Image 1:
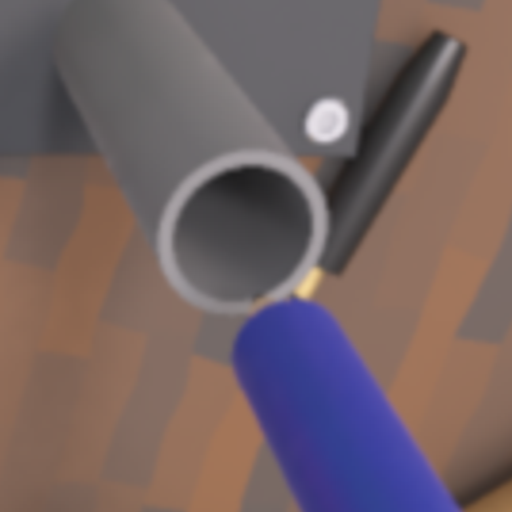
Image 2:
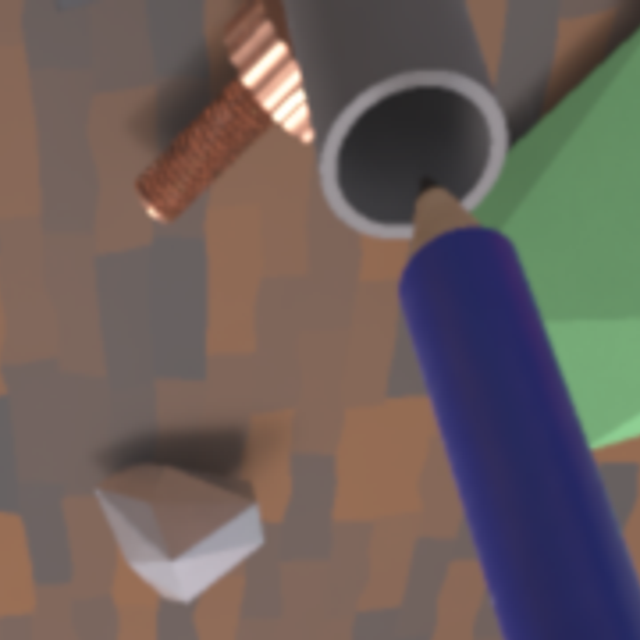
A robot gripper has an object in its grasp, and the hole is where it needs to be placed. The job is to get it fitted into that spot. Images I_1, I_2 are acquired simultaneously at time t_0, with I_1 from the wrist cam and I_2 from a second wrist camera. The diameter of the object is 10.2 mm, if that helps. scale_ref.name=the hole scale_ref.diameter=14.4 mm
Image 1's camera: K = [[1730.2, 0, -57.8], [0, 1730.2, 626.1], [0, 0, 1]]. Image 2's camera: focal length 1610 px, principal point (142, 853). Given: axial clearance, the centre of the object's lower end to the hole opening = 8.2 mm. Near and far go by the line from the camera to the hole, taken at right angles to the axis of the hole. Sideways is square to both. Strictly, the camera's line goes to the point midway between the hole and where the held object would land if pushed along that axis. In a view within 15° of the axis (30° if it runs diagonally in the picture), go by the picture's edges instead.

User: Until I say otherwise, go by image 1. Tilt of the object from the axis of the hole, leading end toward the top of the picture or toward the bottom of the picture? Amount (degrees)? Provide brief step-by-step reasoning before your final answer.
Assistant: Leading end at (257, 299)
30 mm back along its center line: (332, 432)
If it were straight, that would be at (346, 442)
The difference has a component of 10.3 px toward the top of the picture
At about 10.93 px/mm, that's 10.3 / 10.93 = 0.9 mm
Its tail end leans asin(0.9 / 30) = 2° that way, so its leading end points toward the bottom of the picture
=> 2° down

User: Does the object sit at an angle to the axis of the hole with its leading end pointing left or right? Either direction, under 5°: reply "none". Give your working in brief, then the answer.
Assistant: Leading end at (257, 299)
30 mm back along its center line: (332, 432)
If it were straight, that would be at (346, 442)
The difference has a component of 15.7 px left
At about 11.85 px/mm, that's 15.7 / 11.85 = 1.3 mm
Its tail end leans asin(1.3 / 30) = 2° that way, so its leading end points right
=> none

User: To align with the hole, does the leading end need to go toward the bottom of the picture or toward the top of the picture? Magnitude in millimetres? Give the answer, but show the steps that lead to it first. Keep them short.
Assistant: Leading end at (257, 299), hole at (242, 234)
Gap along the axis ≈ 8.2 mm
Pushed straight in, it lands at (238, 267)
Its miss has a component of 33.2 px toward the bottom of the picture
Scale that way ≈ 9.53 px/mm
Offset = 33.2 / 9.53 = 3.5 mm
=> 3.5 mm up

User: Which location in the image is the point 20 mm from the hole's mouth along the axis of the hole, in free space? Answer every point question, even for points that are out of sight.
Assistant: (295, 314)

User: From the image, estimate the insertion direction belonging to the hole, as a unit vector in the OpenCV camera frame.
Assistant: [-0.09, -0.55, 0.83]

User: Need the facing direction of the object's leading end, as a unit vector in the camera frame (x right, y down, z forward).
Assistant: [-0.05, -0.53, 0.85]

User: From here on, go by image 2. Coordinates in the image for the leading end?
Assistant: (425, 180)

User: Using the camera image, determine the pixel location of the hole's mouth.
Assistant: (413, 158)

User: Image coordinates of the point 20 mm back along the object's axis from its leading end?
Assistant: (478, 335)

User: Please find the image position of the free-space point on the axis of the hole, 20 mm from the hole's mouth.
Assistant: (450, 300)

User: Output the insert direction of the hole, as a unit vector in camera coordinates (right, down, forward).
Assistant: [-0.07, -0.84, 0.54]

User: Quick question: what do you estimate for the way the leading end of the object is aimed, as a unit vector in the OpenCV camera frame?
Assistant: [-0.12, -0.84, 0.52]

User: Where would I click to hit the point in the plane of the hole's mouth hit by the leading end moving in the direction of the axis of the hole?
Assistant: (410, 124)
